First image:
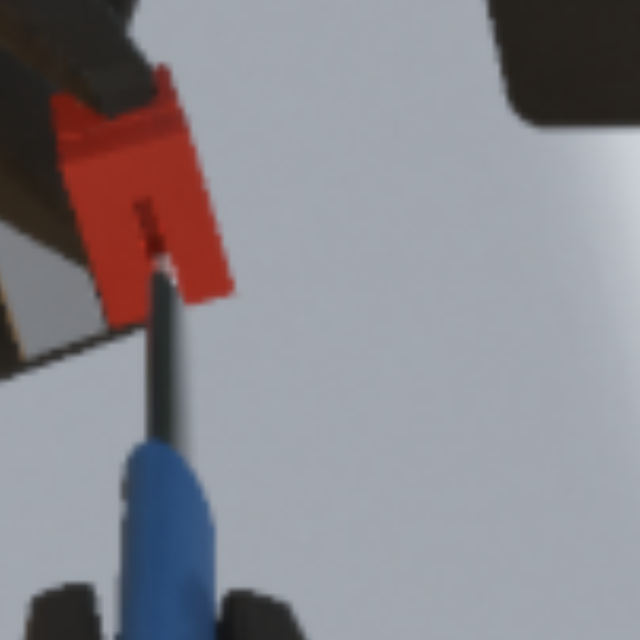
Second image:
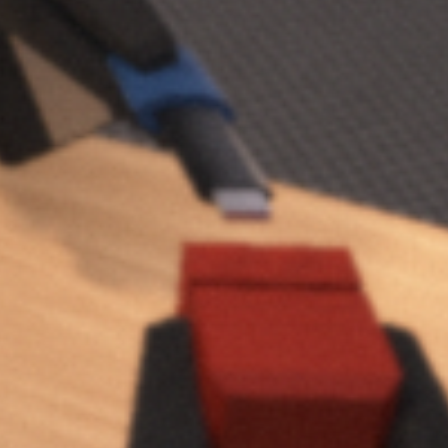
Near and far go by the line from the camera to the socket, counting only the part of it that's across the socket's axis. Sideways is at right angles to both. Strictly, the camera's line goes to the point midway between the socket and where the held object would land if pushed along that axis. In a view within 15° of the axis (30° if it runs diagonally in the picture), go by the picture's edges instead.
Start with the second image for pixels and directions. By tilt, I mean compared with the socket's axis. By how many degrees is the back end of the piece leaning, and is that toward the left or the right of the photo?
6°, toward the left.

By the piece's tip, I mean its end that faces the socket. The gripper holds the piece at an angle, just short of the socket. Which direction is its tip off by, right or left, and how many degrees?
Right, 6 degrees

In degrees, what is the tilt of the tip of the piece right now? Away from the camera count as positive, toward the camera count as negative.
-4°

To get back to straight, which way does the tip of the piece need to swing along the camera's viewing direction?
Away from the camera

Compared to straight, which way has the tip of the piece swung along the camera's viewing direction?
Toward the camera

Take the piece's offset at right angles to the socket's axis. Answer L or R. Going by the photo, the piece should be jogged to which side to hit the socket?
L

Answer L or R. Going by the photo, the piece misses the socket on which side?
R
